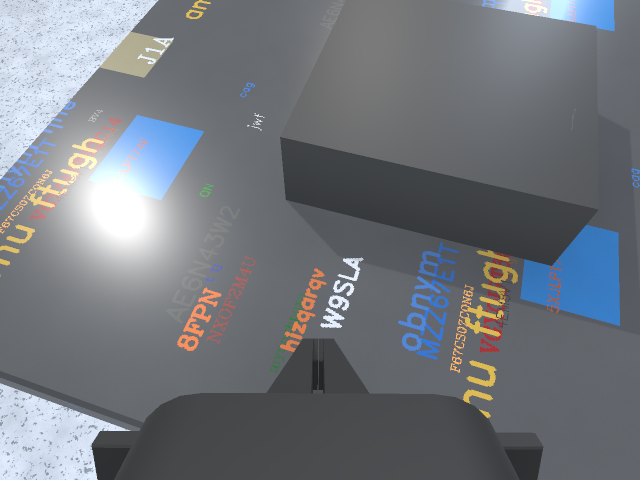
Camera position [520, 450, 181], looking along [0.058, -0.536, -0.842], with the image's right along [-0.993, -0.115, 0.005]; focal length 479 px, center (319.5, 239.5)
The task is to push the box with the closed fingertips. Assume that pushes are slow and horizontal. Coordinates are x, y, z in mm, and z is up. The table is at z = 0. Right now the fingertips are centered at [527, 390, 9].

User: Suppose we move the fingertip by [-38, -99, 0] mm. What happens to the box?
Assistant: It slides along with almost no turn.

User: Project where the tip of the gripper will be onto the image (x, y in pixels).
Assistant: [421, 161]

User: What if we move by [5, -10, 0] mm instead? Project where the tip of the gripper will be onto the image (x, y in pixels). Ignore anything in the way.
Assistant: [308, 325]
